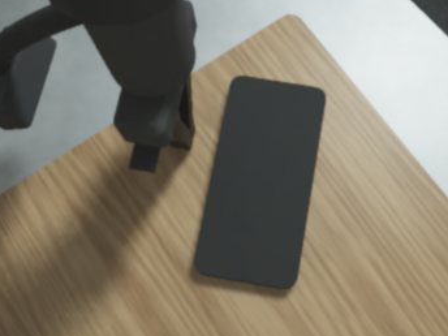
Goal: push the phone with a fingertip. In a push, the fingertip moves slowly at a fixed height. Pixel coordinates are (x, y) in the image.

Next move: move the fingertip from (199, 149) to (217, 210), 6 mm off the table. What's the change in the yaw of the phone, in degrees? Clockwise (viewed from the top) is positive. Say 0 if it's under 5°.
-11

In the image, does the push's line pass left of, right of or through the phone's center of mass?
Left of it

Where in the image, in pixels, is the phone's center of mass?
(262, 178)

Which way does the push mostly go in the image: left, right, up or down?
down
